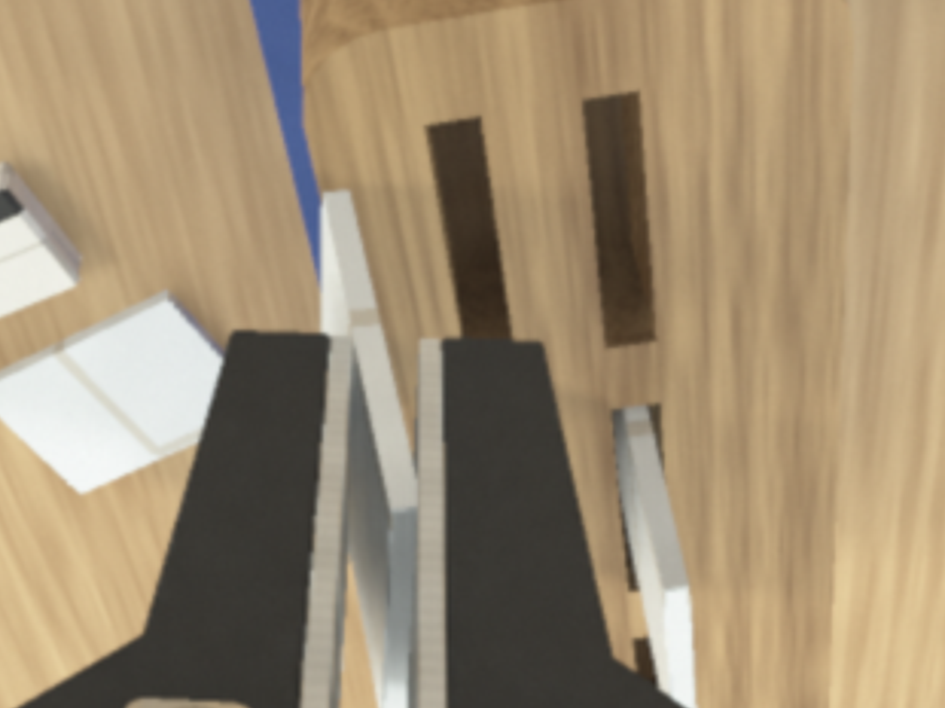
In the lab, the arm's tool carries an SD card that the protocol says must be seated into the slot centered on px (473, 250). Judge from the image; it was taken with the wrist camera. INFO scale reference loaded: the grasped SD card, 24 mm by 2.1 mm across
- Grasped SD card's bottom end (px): [334, 302]
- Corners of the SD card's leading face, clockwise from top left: [322, 191], [348, 188], [345, 401], [321, 403]
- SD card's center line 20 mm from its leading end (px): [372, 487]
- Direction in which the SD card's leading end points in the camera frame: [-0.12, -0.67, 0.73]
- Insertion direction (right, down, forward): [0.00, -0.66, 0.75]
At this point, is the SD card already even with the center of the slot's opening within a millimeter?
Yes
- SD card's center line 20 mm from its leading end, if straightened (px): [342, 485]
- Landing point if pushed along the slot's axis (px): [334, 298]
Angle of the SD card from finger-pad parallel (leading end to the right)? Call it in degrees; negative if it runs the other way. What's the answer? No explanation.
-11
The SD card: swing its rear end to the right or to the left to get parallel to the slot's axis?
Left
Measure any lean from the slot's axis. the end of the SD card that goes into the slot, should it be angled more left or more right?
right
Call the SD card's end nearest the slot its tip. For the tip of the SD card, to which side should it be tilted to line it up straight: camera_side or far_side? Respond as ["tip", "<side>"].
["tip", "far_side"]
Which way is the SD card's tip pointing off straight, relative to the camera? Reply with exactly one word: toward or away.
toward
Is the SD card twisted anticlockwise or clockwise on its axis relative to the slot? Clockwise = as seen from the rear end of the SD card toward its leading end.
Clockwise
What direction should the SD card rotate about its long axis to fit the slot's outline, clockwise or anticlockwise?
Anticlockwise
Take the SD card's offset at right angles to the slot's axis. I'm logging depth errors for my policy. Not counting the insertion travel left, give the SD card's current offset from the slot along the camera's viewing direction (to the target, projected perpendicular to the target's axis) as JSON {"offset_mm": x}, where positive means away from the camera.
{"offset_mm": 3.8}
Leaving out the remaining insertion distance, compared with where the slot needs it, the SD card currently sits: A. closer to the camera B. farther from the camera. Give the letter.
B
